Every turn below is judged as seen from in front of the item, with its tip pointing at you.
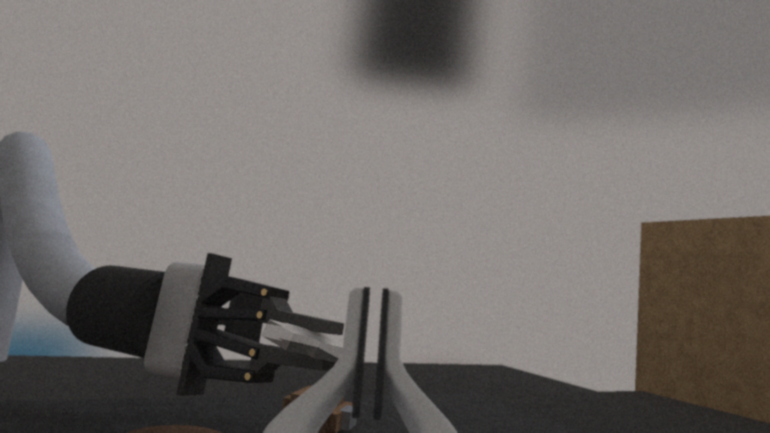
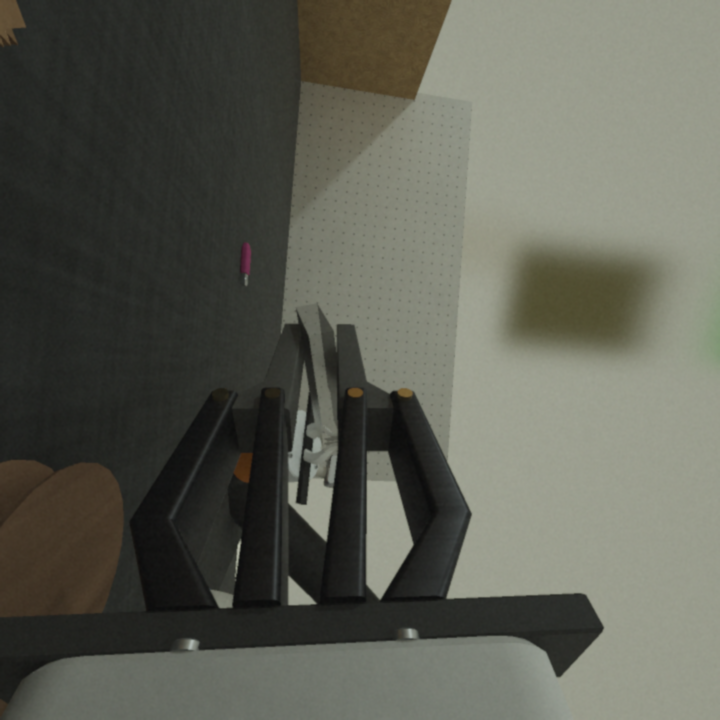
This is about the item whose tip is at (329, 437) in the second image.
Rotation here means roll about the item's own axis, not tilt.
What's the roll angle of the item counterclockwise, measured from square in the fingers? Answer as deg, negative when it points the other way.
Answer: -15

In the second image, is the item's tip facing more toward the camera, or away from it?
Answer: Away
